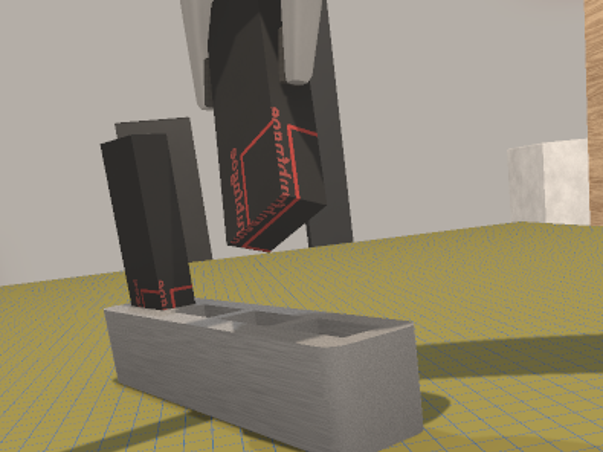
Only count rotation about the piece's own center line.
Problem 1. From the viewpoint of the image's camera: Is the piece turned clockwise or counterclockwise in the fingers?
counterclockwise
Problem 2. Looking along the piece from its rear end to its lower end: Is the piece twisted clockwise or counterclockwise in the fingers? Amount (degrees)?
clockwise, 4°
